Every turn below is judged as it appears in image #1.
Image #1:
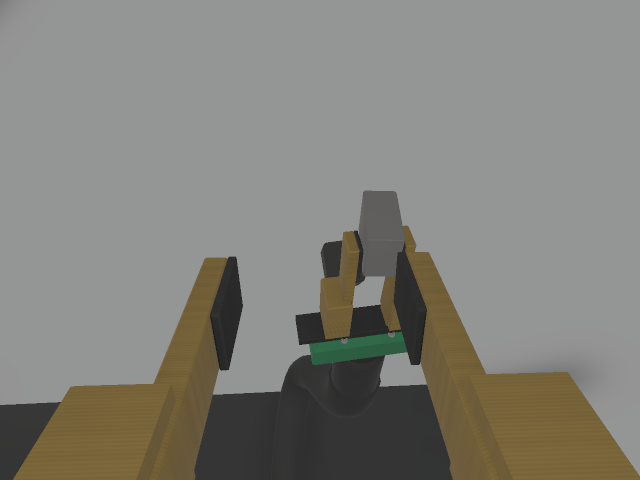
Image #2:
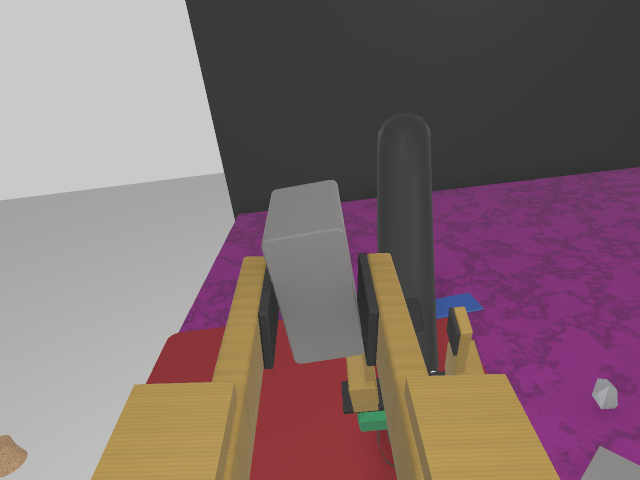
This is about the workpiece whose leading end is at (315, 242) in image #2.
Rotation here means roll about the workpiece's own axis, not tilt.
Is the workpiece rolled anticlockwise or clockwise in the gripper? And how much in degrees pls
clockwise, 9°
